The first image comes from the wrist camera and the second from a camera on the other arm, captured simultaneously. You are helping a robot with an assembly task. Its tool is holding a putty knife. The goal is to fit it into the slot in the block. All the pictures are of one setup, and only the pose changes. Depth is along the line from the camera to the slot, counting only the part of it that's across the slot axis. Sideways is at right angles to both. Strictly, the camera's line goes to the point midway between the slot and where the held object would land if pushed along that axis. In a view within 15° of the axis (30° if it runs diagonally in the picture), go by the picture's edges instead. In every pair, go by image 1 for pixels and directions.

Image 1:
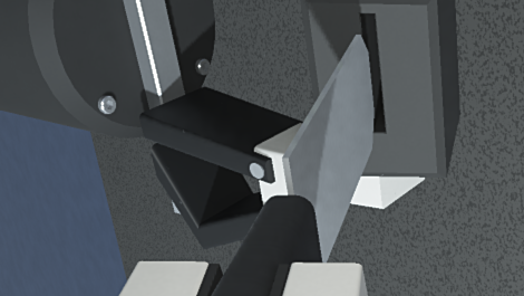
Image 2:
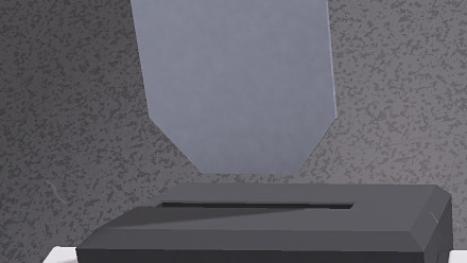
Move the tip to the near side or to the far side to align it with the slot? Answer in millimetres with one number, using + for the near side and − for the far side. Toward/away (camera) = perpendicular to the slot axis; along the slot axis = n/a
0.0
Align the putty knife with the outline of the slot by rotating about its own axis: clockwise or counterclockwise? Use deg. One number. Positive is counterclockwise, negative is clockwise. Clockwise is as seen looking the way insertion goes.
0
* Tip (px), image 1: (370, 81)
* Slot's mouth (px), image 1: (373, 75)

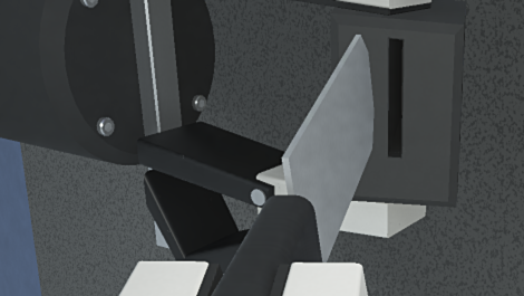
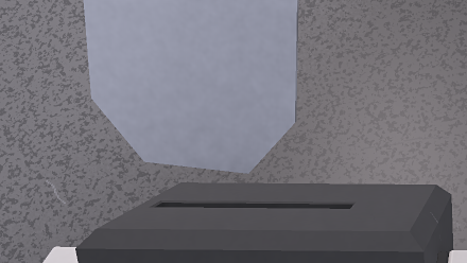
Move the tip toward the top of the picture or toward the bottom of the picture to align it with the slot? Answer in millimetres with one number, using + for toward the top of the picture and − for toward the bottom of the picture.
-5.8
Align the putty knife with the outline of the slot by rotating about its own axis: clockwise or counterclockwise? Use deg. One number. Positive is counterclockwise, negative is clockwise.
-5
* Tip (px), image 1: (370, 81)
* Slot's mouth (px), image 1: (395, 100)
